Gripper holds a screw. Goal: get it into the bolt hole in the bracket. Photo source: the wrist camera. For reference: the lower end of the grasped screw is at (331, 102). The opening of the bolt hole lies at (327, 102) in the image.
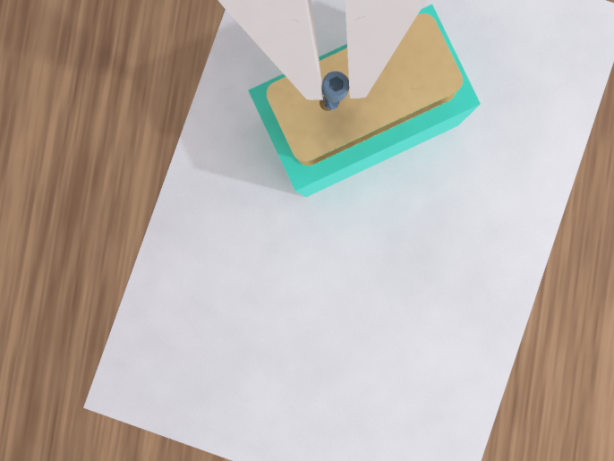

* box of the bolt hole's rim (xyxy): [319, 94, 336, 111]
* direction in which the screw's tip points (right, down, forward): [-0.12, 0.03, 0.99]
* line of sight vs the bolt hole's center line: 15°
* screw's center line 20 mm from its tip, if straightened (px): (328, 87)
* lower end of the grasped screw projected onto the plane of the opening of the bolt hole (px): (333, 111)

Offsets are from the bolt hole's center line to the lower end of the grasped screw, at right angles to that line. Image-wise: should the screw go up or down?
Up

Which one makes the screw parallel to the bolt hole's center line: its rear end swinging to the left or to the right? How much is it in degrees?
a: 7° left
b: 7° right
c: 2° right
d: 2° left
a
